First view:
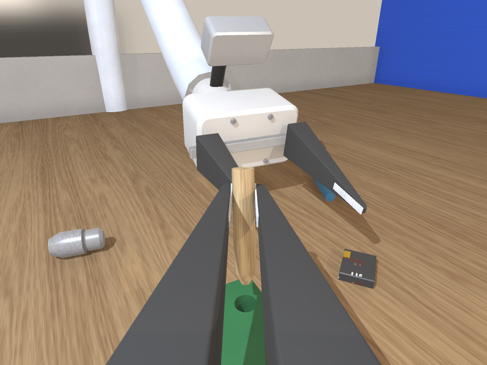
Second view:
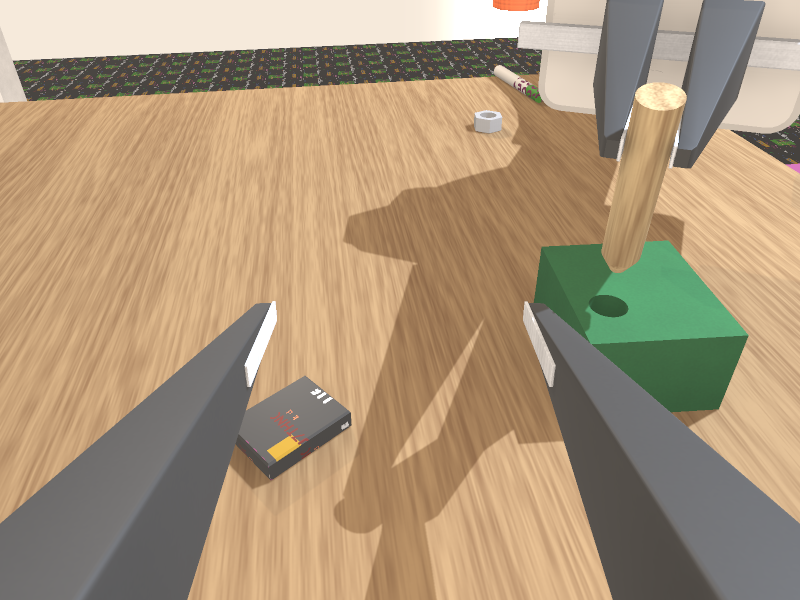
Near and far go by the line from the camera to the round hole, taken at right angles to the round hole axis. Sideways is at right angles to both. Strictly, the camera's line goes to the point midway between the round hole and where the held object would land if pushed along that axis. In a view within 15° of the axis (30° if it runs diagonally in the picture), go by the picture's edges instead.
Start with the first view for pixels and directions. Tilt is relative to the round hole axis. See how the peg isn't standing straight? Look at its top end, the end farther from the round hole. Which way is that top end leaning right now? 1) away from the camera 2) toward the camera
1
